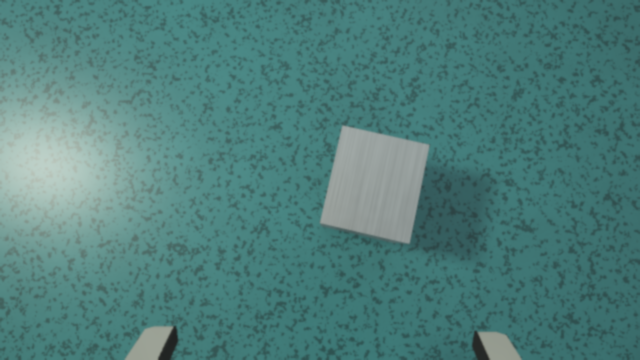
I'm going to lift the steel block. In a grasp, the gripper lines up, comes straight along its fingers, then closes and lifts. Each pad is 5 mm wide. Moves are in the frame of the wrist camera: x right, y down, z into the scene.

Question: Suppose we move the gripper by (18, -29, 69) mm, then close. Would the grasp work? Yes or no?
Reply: Yes

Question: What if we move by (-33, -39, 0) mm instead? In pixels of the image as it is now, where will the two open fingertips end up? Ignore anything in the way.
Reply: (37, 166) and (331, 169)

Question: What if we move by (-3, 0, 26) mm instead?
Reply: (194, 302) and (430, 306)

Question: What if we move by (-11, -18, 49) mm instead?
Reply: (191, 231) and (391, 234)
